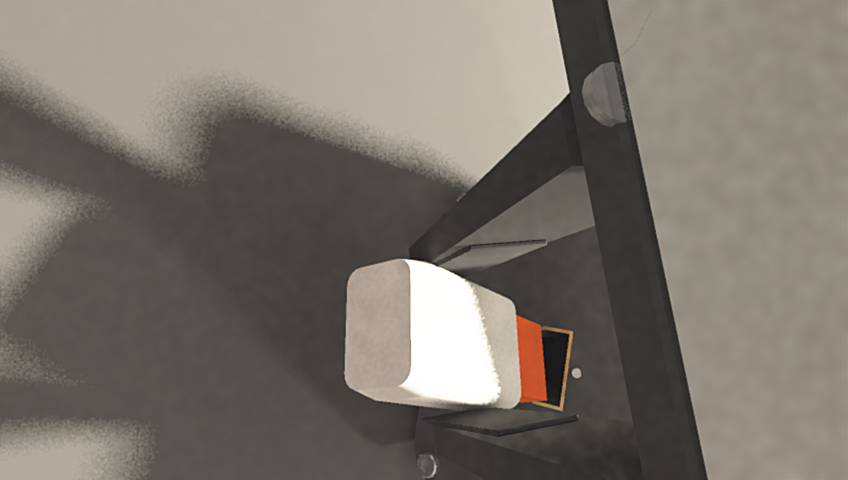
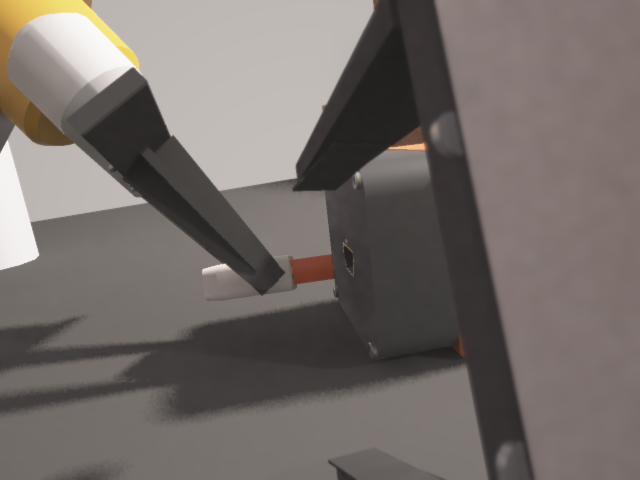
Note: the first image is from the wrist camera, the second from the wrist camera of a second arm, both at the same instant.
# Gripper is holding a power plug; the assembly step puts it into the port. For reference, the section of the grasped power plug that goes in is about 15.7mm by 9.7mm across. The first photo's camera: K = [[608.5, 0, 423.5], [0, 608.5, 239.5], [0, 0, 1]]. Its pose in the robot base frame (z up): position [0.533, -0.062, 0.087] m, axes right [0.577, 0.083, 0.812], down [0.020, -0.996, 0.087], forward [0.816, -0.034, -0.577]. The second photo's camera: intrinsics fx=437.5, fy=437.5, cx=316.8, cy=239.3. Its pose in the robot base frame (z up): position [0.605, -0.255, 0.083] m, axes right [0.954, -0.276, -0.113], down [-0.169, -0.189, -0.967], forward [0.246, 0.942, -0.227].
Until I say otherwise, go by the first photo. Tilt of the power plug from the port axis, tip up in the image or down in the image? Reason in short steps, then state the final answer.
Tip at (523, 364)
50 mm back along its center line: (379, 324)
If it were straight, that would be at (377, 374)
The difference has a component of 50.1 px up in the image
At about 6.78 px/mm, that's 50.1 / 6.78 = 7.4 mm
Its back end leans asin(7.4 / 50) = 9° that way, so its tip points down in the image
=> Down
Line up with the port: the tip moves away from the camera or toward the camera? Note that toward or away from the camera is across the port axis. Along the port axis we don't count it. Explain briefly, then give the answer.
The first photo: tip at (523, 364), port at (543, 365)
The second photo: tip at (333, 266), port at (348, 259)
Let g be the gap along the axis, d the offset away from the first photo's camera, and s the offset downward in the first photo
s ≈ -0.5 mm
In the first photo it looks 4.3 mm out along the axis: 0.4 g + 0.92 d = 4.3
In the second photo it looks 6.7 mm out along the axis: 0.98 g - 0.2 s = 6.7
Solving: g = 6.7 mm, d = 1.7 mm
=> Toward
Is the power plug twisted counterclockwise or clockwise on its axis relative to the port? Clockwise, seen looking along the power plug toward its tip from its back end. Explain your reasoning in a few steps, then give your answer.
Across its tip, its midline runs from (520, 328) to (525, 402)
Matched to the port, that would run from (530, 328) to (515, 401)
So it's rolled about 17° counterclockwise
=> Counterclockwise
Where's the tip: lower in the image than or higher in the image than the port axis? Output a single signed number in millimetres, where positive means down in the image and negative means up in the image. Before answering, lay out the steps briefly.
Tip at (523, 364), port at (543, 365)
Gap along the axis ≈ 6.7 mm
Pushed straight in, it lands at (536, 363)
Its miss has a component of 2.5 px up in the image
Scale that way ≈ 4.59 px/mm
Offset = 2.5 / 4.59 = 0.5 mm
=> -0.5
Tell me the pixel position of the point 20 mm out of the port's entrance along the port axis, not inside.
(502, 368)
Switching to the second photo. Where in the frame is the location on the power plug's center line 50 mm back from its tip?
(211, 284)
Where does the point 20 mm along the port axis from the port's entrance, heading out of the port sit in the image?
(300, 267)
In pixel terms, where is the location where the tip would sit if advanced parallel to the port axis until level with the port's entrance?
(349, 264)
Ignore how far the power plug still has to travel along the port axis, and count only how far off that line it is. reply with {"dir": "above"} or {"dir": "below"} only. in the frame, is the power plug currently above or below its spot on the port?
{"dir": "below"}
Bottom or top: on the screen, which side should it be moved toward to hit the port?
top
